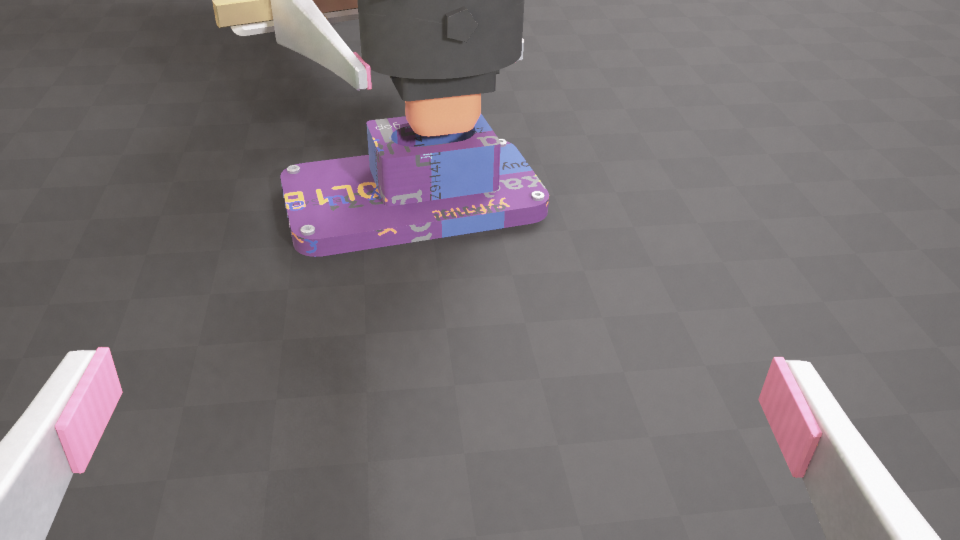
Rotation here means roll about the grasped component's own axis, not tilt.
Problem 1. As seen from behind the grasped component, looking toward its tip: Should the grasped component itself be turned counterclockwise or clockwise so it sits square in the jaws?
counterclockwise
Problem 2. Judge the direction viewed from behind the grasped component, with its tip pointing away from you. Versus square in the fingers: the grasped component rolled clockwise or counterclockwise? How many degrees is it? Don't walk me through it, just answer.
10.3° clockwise
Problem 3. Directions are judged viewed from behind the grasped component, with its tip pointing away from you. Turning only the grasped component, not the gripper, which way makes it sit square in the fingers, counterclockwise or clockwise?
counterclockwise
